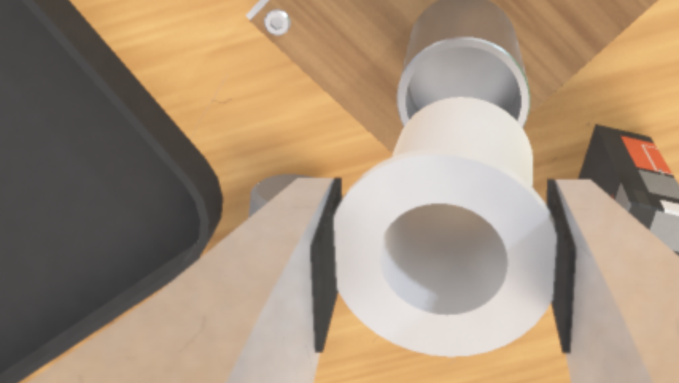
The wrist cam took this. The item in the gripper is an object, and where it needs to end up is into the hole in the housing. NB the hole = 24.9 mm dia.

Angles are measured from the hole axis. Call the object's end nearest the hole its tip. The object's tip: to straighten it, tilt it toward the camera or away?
Away, by 2°.
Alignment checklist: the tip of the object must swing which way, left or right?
left
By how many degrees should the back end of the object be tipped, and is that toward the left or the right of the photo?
5°, toward the right.
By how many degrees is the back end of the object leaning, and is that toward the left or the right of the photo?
5°, toward the left.
